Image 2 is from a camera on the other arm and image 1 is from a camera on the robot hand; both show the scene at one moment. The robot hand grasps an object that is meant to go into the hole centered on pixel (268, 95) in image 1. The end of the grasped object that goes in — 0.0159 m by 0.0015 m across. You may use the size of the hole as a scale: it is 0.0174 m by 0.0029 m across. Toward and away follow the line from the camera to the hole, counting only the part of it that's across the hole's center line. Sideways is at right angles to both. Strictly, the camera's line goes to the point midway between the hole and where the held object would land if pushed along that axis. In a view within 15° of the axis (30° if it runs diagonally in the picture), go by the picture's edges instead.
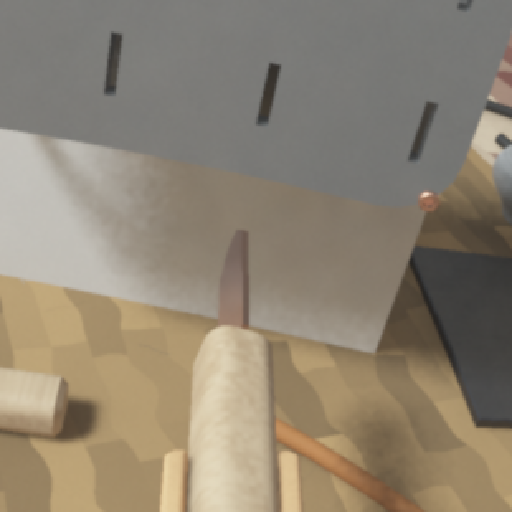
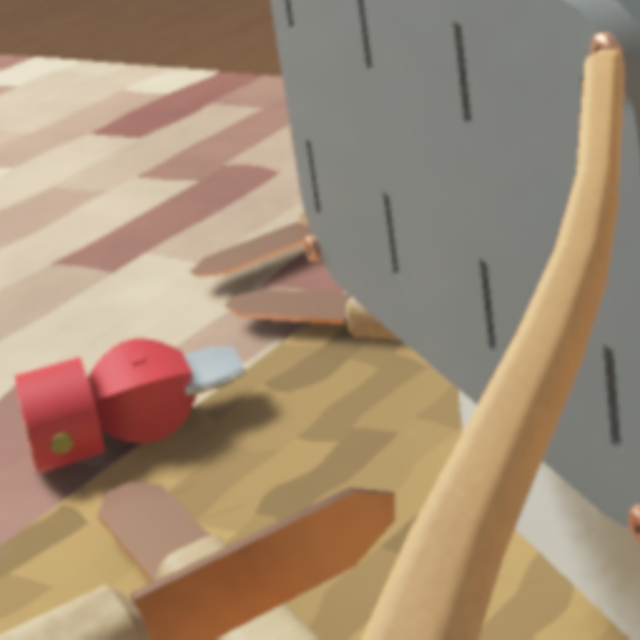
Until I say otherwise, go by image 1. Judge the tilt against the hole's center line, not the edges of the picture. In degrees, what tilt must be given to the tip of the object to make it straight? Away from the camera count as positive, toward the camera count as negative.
-2°
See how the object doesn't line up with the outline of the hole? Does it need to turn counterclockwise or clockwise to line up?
counterclockwise
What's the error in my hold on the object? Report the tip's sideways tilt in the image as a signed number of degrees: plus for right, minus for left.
-7°
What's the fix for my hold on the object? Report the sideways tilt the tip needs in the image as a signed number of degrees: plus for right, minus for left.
7°
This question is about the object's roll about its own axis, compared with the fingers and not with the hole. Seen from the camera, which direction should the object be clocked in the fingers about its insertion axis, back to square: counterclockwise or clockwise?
counterclockwise
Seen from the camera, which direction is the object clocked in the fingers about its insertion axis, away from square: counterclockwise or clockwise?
clockwise
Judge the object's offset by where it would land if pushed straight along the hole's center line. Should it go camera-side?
Yes.
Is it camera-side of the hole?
No.
